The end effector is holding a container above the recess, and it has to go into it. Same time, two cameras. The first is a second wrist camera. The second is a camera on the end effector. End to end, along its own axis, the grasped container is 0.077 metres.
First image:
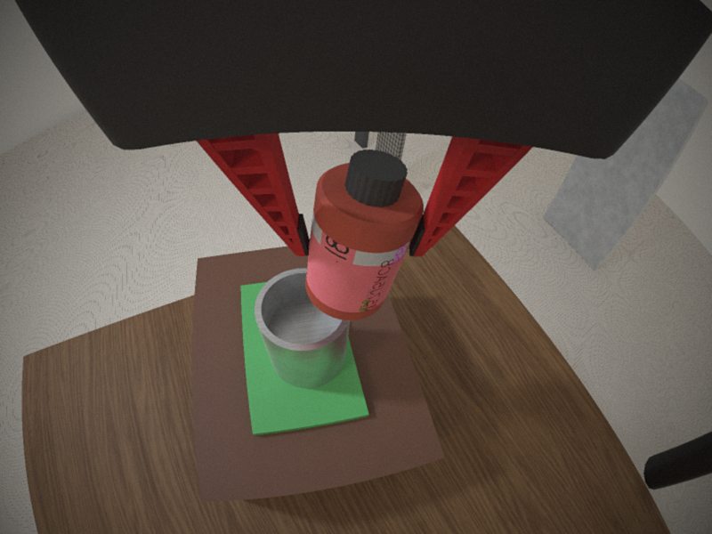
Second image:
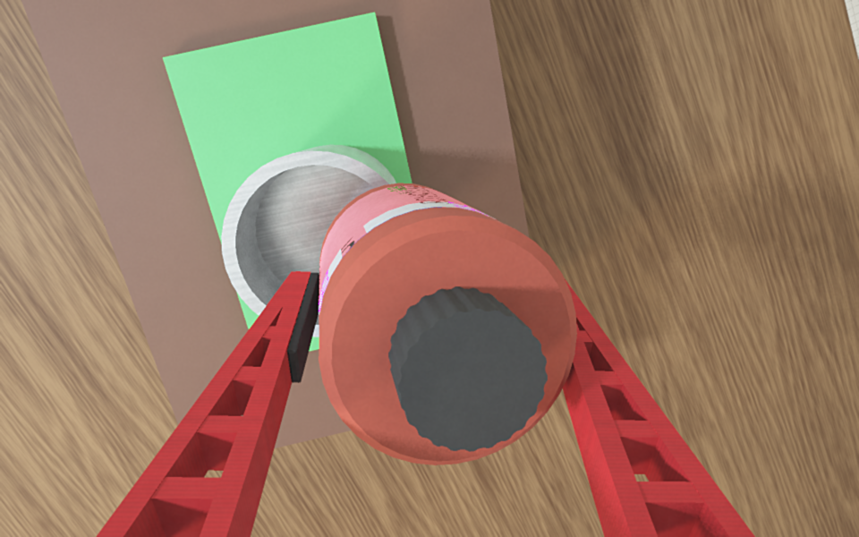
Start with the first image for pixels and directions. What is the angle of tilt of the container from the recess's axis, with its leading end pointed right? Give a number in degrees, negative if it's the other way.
-6

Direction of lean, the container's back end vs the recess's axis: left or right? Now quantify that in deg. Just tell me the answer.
Right, 6 degrees

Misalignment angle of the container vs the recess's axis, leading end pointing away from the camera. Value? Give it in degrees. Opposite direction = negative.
0

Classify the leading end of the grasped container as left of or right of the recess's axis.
Right
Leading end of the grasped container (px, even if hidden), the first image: [345, 287]
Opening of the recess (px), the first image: [302, 306]
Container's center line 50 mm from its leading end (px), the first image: [364, 218]
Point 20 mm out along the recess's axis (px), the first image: [300, 286]
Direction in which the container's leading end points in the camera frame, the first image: [-0.18, 0.63, 0.75]
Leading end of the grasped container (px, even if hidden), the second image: [401, 263]
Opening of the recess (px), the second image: [319, 247]
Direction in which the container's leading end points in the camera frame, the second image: [-0.18, -0.24, 0.95]
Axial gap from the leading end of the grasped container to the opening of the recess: 21.1 mm
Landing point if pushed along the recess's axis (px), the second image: [398, 247]
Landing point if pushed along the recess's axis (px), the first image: [343, 307]
